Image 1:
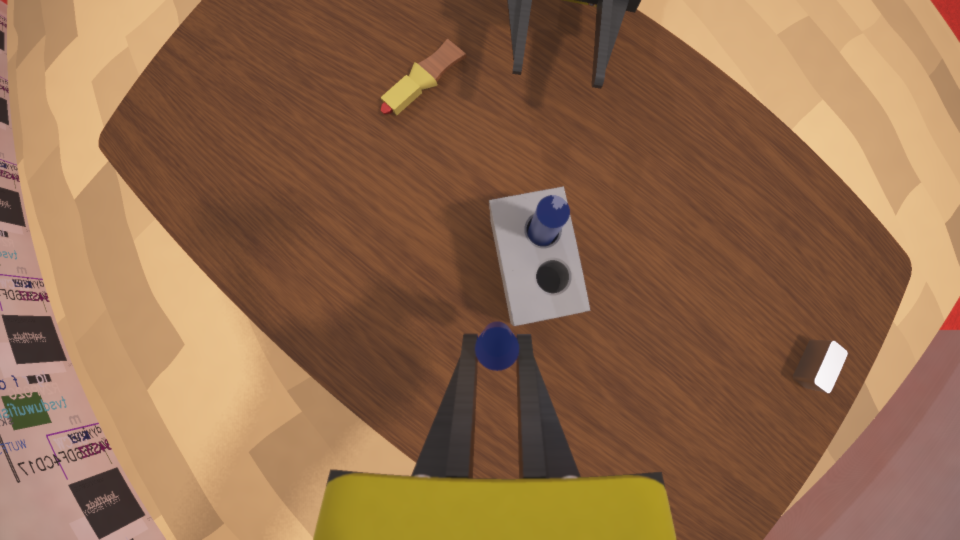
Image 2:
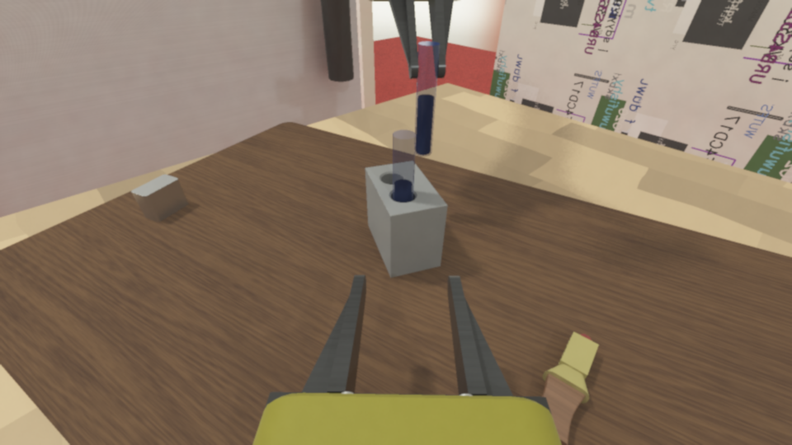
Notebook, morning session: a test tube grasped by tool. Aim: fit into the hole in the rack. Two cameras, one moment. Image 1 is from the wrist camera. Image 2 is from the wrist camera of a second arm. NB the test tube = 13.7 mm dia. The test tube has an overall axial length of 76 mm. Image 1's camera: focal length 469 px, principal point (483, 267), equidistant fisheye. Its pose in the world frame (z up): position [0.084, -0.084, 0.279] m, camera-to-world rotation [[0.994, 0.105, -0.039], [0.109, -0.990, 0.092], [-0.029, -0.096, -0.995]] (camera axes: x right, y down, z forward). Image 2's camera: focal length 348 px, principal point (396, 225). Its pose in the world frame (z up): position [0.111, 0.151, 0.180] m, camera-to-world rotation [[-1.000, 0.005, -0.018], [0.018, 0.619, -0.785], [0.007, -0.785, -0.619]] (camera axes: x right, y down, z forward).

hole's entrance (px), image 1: (552, 276)
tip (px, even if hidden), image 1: (497, 335)
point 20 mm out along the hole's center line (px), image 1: (558, 273)
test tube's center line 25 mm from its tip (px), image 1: (497, 339)
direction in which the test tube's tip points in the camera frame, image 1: [0.03, 0.09, 1.00]
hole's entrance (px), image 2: (392, 177)
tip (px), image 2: (422, 153)
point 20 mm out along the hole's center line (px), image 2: (392, 151)
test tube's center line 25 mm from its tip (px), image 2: (424, 121)
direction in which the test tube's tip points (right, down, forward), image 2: [-0.01, 0.79, 0.62]
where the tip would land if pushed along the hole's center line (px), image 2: (422, 157)
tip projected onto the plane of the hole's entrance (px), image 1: (497, 335)
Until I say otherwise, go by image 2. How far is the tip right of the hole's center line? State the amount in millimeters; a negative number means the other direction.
22
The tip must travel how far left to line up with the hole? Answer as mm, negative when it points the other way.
22
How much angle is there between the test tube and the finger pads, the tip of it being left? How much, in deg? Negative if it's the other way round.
0
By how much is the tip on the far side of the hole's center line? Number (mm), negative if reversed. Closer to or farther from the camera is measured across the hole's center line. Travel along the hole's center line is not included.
32
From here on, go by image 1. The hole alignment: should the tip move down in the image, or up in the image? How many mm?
28 mm up
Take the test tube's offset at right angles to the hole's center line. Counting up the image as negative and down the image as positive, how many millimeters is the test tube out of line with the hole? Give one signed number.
+28 mm
